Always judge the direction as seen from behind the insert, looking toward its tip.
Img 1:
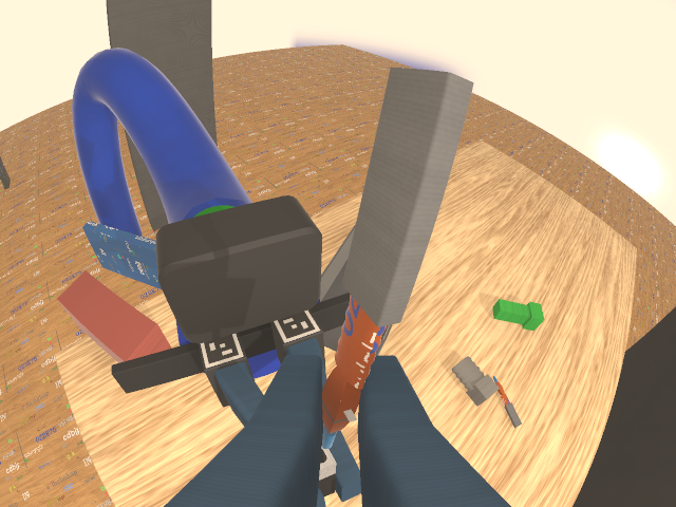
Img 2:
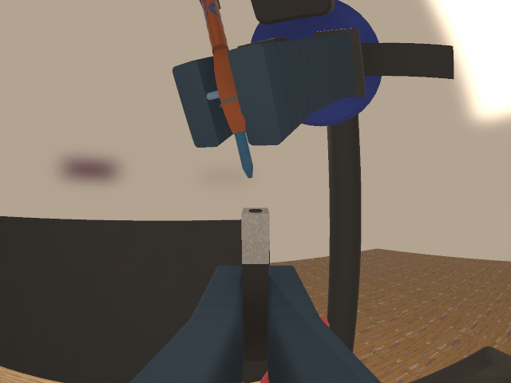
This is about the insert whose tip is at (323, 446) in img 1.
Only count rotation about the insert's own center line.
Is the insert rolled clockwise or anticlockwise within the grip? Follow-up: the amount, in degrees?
anticlockwise, 27.3°
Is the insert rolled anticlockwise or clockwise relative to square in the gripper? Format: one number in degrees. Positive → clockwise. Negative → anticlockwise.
-27.3
